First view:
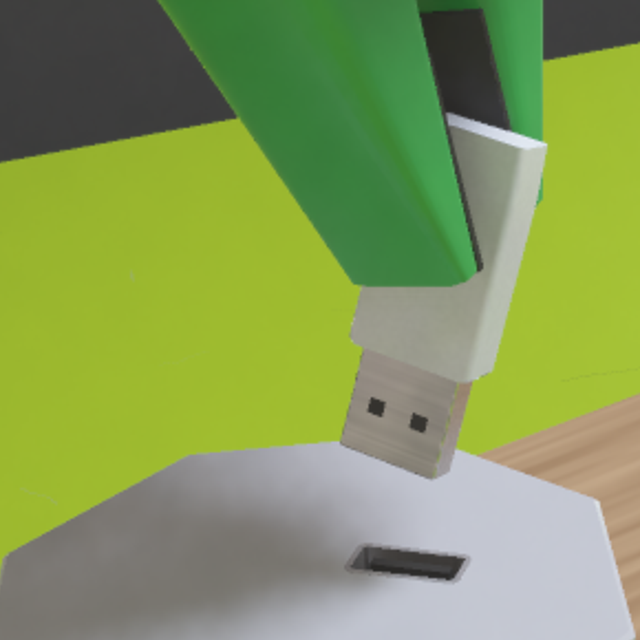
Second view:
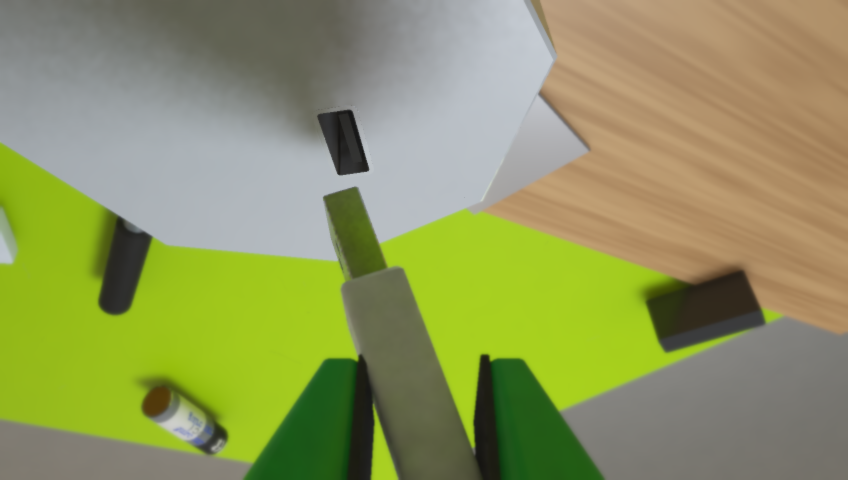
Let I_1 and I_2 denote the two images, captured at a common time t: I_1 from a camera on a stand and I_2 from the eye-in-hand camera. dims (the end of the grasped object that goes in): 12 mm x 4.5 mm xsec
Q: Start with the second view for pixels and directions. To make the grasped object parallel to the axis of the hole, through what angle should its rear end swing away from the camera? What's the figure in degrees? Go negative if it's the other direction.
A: -10
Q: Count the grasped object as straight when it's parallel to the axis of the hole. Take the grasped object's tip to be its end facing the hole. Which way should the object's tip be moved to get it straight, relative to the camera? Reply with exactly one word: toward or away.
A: away
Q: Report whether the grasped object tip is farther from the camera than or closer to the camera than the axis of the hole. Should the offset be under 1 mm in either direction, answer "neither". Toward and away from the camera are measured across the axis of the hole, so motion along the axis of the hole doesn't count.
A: neither
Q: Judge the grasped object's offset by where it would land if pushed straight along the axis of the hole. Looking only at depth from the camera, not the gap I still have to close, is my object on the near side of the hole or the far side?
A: It's on the near side.
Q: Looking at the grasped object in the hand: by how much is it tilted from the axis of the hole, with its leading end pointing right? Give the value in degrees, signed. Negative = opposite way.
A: -17
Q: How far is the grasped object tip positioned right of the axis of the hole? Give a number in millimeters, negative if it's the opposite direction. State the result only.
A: 0
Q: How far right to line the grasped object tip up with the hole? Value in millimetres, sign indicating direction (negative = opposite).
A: 0
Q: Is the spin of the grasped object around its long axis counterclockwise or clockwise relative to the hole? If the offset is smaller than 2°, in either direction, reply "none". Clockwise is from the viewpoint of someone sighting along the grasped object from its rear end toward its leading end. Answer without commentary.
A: clockwise
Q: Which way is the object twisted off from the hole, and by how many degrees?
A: Clockwise, 7°
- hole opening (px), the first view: (407, 563)
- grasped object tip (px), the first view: (394, 459)
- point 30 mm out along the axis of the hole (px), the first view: (389, 324)
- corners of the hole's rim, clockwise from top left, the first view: (364, 546), (466, 558), (453, 581), (348, 568)
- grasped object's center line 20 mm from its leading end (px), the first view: (437, 289)
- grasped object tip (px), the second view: (343, 213)
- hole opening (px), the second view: (344, 144)
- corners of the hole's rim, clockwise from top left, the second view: (316, 114), (352, 108), (370, 171), (337, 175)
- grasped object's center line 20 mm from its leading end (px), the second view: (394, 356)
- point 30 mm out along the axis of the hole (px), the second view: (343, 330)
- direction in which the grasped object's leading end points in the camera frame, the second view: [-0.35, -0.85, 0.40]
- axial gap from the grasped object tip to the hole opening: 13 mm
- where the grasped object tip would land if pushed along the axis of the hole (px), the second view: (343, 140)
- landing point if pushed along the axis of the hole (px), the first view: (402, 562)
